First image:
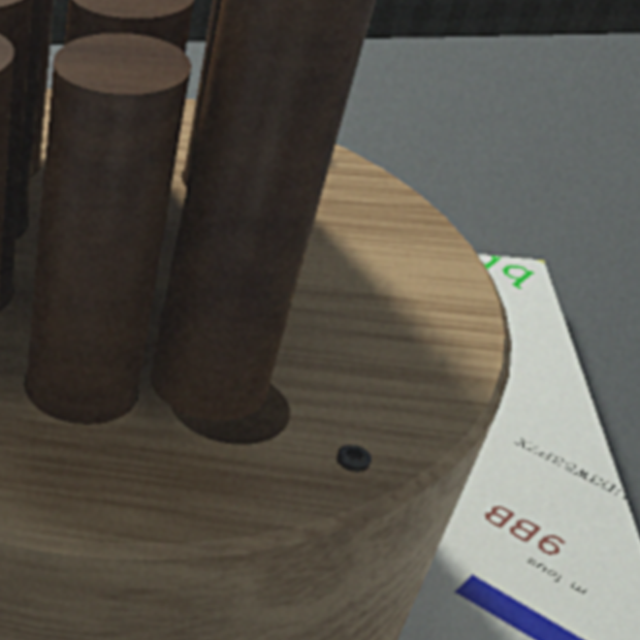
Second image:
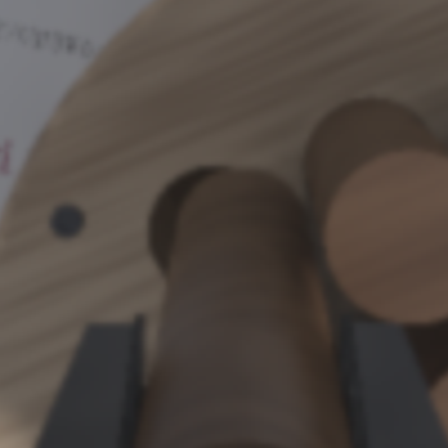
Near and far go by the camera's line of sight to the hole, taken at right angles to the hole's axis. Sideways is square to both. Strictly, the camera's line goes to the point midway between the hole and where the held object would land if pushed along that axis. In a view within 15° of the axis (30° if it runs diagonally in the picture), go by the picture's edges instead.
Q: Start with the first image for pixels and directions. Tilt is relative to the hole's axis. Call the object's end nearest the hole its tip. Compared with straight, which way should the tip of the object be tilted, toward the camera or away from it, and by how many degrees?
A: Away from the camera, 2.1°

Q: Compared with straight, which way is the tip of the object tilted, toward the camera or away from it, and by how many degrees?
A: Toward the camera, 2.1°

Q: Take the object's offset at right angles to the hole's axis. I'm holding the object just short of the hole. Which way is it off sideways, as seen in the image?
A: Left.

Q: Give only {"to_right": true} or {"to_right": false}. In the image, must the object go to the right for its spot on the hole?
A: {"to_right": true}

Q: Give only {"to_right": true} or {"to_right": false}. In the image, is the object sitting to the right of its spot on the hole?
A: {"to_right": false}
